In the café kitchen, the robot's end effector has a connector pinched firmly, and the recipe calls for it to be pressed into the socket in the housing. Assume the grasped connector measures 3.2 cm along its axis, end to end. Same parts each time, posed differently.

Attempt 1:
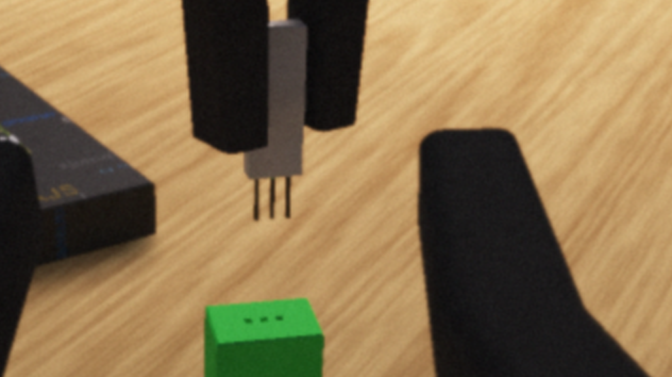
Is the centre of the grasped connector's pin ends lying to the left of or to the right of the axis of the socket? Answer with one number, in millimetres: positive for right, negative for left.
0.8
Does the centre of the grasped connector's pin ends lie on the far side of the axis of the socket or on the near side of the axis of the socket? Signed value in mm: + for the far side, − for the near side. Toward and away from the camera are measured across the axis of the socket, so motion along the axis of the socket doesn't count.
3.8
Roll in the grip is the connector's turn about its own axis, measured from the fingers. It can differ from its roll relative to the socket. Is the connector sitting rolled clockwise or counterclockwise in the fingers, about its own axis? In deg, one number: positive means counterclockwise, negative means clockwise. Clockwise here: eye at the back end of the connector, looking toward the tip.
-22
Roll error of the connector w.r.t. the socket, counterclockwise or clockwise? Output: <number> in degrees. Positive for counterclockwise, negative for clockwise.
3

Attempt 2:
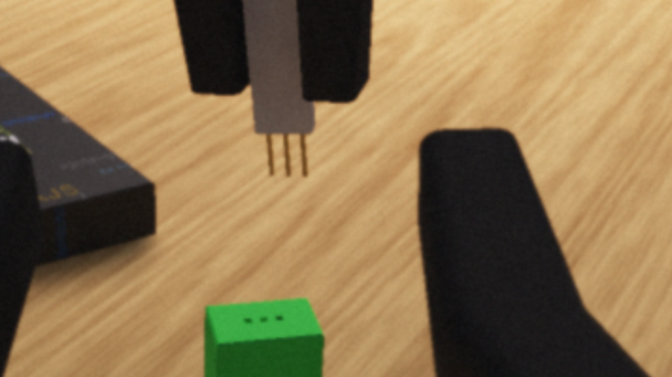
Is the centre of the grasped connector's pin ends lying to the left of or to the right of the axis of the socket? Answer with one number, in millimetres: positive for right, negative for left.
3.2
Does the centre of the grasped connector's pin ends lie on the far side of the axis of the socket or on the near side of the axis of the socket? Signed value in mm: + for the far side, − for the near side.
-1.4
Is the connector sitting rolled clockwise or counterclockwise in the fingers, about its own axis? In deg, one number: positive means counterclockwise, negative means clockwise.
8
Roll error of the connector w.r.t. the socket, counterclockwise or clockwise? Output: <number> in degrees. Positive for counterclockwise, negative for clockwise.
-22

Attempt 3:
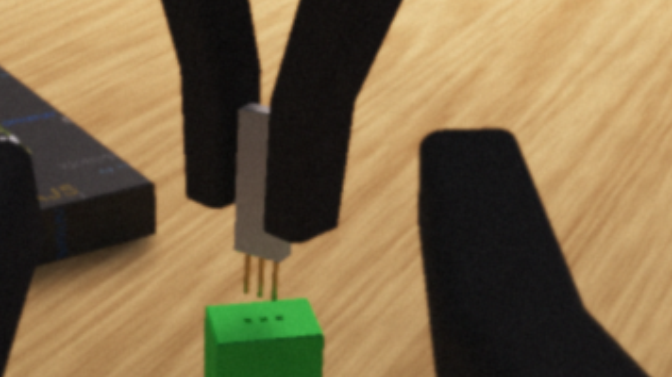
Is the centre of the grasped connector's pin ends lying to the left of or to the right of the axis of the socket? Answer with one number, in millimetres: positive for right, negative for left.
-0.7
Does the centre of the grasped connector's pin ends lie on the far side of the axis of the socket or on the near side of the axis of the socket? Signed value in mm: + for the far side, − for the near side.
3.6
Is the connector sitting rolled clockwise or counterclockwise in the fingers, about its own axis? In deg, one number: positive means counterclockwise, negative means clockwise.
15
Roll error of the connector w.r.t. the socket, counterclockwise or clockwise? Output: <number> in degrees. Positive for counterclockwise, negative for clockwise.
-40

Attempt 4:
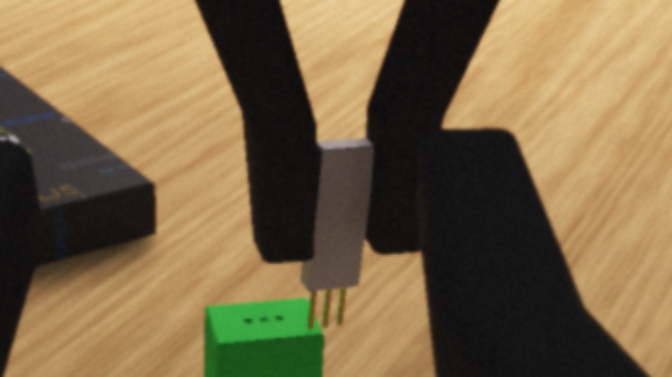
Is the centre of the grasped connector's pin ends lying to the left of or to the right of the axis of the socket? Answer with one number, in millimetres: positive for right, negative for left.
9.8
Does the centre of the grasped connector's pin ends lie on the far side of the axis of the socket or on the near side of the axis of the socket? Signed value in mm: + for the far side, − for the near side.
-1.8
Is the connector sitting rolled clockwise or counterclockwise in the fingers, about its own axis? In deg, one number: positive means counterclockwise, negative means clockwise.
9
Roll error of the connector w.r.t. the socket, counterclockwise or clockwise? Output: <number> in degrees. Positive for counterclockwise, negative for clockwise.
9
